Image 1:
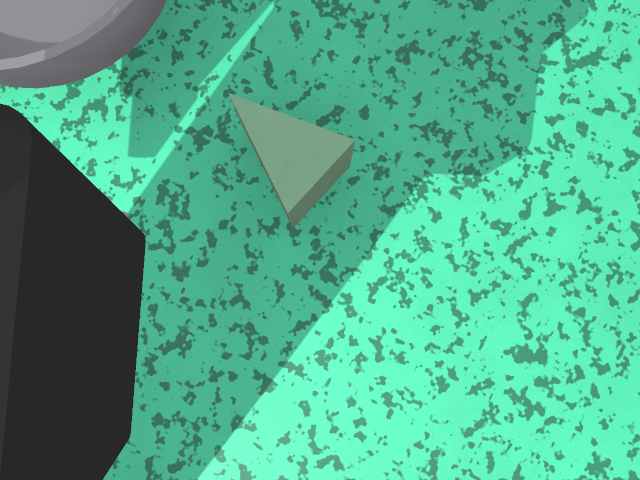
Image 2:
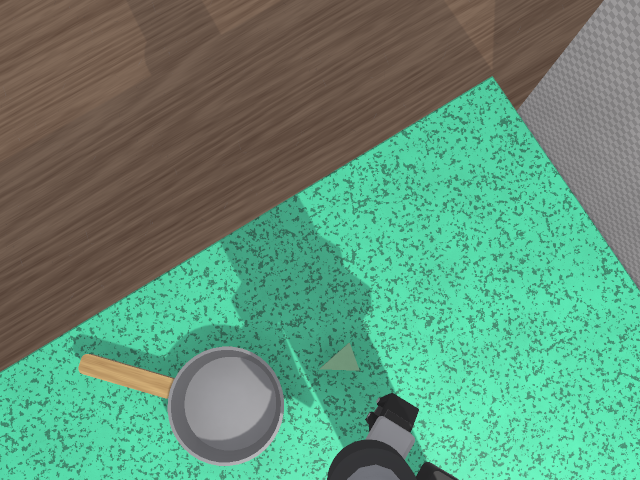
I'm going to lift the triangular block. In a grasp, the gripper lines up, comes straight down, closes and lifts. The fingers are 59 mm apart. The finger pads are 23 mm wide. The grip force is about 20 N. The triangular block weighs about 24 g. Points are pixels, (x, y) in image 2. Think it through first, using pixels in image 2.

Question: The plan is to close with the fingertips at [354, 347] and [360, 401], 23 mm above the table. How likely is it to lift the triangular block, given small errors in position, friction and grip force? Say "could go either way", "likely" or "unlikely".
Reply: Way in: a finger hits the triangular block at [344, 346].
Answer: unlikely
